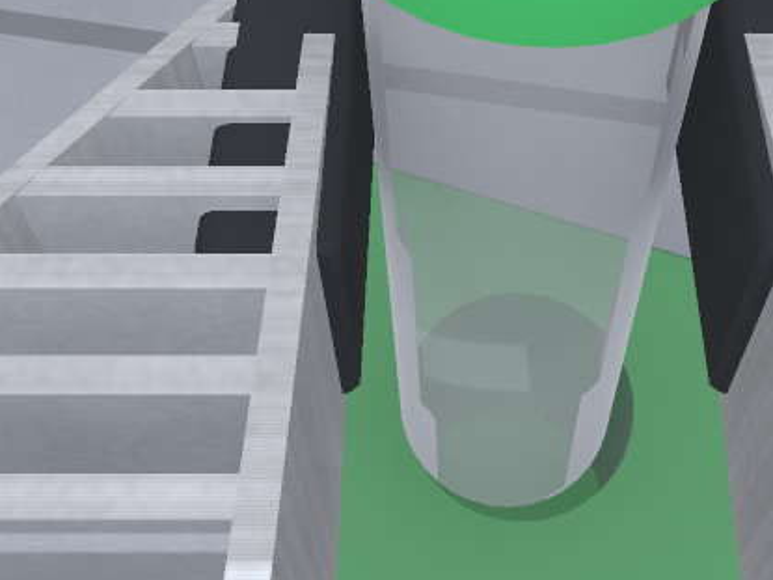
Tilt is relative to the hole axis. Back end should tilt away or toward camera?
toward
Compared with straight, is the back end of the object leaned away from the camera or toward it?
Away from the camera
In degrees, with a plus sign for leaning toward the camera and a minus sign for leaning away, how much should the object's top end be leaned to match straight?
+2°
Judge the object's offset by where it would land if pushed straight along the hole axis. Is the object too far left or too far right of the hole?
left
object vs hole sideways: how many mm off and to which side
2 mm, left
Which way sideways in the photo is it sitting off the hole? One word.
left
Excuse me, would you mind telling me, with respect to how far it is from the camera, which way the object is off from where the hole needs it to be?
Too near the camera
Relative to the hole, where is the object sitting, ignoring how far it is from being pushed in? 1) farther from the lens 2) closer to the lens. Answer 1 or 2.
2
